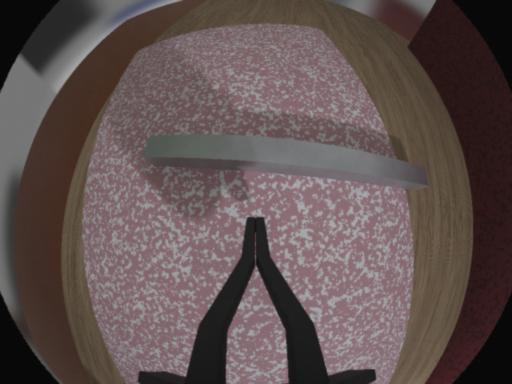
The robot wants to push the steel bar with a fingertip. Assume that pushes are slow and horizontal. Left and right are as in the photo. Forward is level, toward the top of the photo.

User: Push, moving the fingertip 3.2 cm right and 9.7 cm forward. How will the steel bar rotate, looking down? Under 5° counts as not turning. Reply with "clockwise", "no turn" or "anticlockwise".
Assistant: clockwise

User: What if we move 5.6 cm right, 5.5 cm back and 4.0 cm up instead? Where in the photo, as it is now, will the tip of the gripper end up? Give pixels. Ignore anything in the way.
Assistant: (366, 318)

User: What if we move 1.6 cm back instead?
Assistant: (255, 247)
